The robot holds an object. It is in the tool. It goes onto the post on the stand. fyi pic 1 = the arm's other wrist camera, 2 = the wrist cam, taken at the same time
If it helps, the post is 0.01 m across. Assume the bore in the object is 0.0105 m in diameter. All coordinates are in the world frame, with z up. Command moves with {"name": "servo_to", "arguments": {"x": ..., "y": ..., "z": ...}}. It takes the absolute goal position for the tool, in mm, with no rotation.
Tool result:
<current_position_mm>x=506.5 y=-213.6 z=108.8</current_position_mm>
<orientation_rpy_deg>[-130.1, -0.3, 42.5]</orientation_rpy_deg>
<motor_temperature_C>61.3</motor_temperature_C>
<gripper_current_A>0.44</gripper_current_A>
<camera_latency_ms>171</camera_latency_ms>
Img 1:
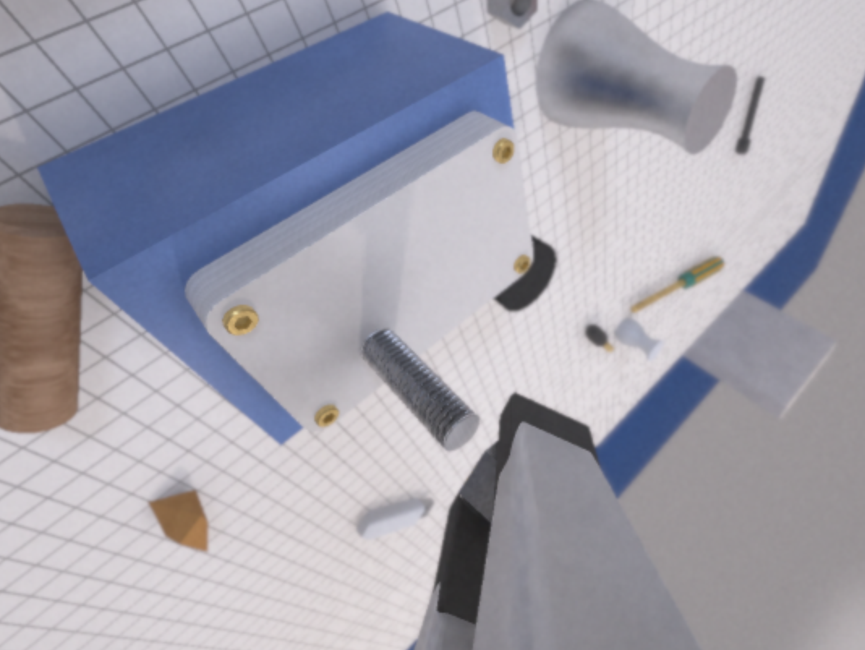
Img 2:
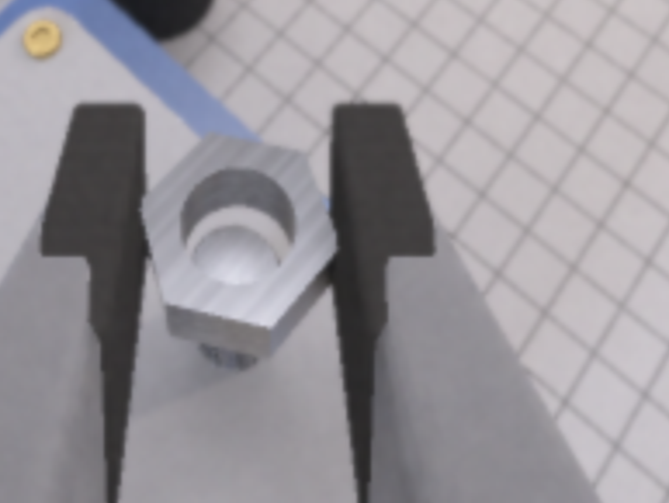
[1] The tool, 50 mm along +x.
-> {"name": "servo_to", "arguments": {"x": 556.5, "y": -213.6, "z": 108.8}}
